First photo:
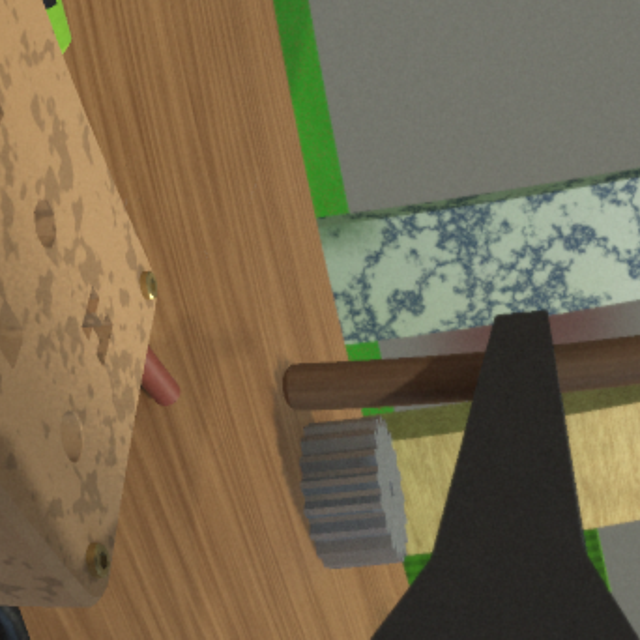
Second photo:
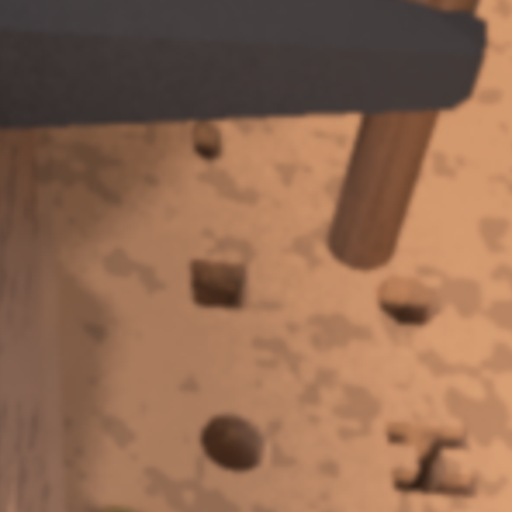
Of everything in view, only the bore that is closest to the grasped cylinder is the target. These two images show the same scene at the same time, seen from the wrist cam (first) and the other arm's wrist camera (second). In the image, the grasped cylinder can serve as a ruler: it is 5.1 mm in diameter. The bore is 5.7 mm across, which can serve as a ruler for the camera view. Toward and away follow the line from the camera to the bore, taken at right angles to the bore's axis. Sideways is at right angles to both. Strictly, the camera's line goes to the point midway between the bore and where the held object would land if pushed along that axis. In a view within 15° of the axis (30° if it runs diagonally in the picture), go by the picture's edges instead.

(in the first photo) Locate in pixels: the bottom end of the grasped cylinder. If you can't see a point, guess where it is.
[287, 387]
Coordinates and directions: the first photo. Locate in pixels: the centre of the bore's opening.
[72, 436]
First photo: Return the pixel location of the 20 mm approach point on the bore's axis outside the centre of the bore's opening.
[244, 425]
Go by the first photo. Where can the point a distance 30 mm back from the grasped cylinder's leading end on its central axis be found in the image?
[572, 367]
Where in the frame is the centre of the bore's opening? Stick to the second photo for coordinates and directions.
[234, 442]
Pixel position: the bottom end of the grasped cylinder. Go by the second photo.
[358, 250]
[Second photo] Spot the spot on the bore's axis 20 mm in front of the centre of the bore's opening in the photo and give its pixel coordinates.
[297, 301]
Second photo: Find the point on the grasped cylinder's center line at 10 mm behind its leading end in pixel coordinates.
[384, 164]
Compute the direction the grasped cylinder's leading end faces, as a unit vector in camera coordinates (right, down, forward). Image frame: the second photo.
[0.02, 0.60, 0.80]
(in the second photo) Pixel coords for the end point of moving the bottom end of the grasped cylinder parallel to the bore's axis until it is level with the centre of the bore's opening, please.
[273, 432]
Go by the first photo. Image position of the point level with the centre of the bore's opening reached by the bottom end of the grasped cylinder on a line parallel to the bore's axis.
[73, 404]
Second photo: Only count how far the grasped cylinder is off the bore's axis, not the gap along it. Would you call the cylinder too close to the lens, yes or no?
No
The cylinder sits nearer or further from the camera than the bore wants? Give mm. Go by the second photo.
Further, 2.7 mm.
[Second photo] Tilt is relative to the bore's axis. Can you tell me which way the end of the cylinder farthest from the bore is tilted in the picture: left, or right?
Left
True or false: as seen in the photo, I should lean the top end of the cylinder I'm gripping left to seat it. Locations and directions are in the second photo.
False
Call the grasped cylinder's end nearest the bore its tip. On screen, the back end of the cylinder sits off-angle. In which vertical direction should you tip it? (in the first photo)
Up
